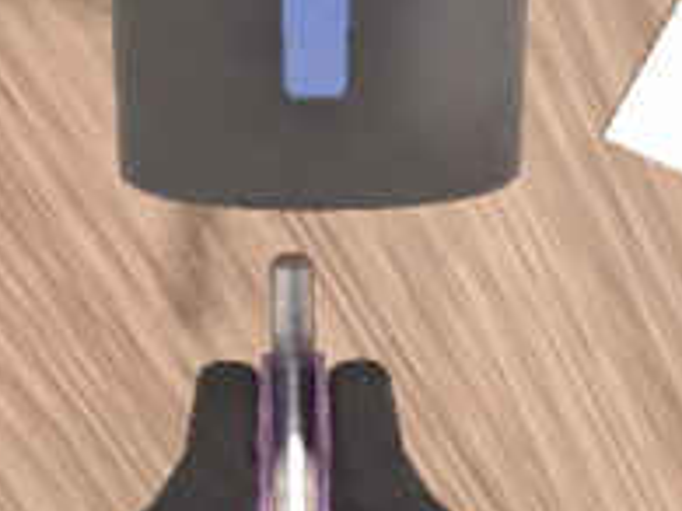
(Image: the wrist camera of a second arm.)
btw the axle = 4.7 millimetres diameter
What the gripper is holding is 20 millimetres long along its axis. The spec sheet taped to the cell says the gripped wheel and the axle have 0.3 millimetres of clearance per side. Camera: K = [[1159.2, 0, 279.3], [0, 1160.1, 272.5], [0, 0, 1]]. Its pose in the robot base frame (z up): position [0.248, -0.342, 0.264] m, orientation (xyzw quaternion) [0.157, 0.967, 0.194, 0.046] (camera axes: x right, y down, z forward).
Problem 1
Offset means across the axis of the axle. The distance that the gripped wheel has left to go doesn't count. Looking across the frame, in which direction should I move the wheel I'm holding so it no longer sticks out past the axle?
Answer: To the left.

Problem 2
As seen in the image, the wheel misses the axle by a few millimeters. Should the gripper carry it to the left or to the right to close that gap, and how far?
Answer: To the left, 2.7 mm

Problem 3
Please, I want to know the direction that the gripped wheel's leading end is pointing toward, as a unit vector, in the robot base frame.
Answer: [0.30, 0.94, 0.15]

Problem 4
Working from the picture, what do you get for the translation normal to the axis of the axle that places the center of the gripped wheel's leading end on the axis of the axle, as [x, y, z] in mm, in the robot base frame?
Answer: [2.7, -0.6, -1.3]

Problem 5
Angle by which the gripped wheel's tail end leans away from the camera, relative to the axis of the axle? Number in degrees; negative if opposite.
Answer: 0

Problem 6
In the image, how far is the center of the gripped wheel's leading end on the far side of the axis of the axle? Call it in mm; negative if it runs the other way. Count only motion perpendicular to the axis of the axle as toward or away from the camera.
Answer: -1.3

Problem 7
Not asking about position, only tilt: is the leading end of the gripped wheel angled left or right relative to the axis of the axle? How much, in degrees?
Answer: 0°
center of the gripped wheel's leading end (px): (318, 174)
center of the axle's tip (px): (292, 254)
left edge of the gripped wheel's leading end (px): (121, 176)
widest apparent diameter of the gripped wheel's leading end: 401 px
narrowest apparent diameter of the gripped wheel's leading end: 66 px
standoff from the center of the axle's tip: 8.4 mm
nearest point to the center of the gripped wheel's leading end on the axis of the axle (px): (291, 172)
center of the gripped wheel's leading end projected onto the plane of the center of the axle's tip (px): (319, 257)
